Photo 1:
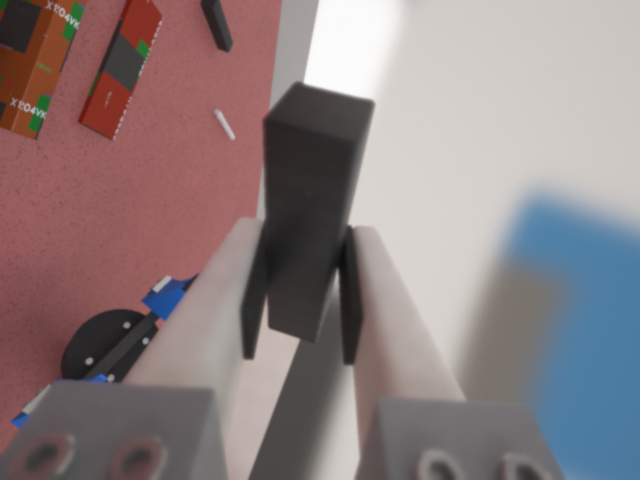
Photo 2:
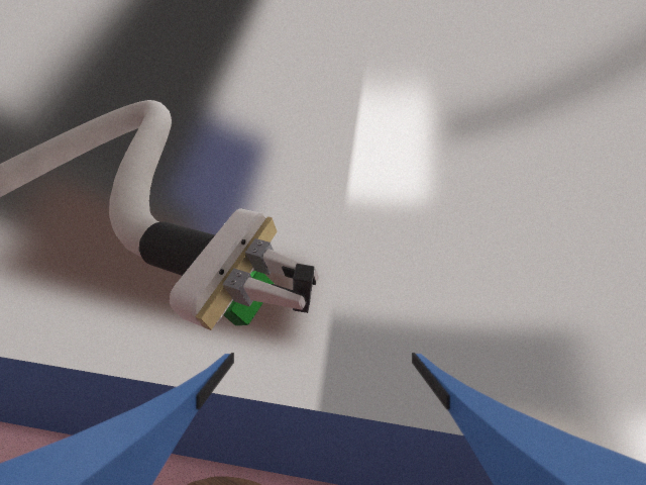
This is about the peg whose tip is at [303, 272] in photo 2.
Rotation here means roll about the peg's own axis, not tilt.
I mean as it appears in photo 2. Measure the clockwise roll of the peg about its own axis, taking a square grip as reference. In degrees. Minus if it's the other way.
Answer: -16
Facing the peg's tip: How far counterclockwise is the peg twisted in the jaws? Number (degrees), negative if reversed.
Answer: 16
